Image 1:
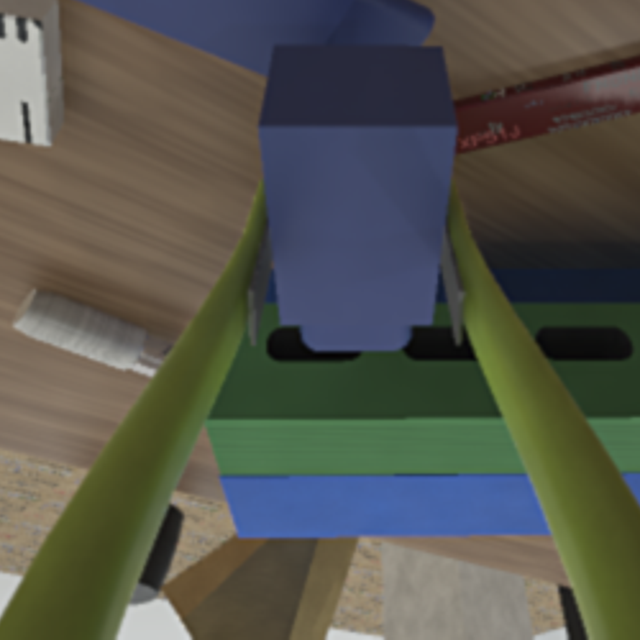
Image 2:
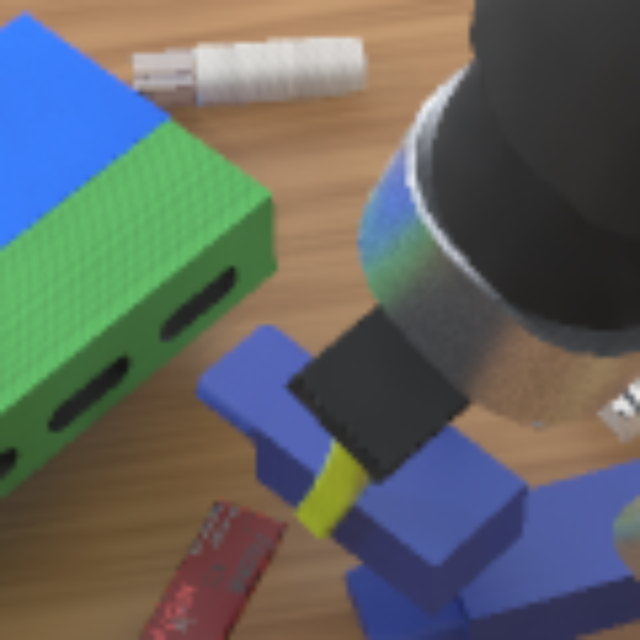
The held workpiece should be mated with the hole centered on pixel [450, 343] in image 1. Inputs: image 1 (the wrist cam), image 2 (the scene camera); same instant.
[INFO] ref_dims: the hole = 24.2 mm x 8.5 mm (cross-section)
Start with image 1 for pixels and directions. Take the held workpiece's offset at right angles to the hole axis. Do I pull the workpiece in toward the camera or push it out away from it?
Push it out away from the camera, 11.7 mm.

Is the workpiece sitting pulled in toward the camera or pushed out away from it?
Pulled in toward the camera, 11.7 mm.

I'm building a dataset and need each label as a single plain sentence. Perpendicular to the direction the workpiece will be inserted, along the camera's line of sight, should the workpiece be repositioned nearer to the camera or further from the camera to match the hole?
It should be repositioned further from the camera.

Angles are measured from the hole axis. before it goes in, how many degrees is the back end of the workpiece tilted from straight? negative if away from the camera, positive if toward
-2°

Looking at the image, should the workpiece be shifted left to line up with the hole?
No

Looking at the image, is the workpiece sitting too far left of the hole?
Yes

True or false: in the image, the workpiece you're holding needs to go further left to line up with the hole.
False
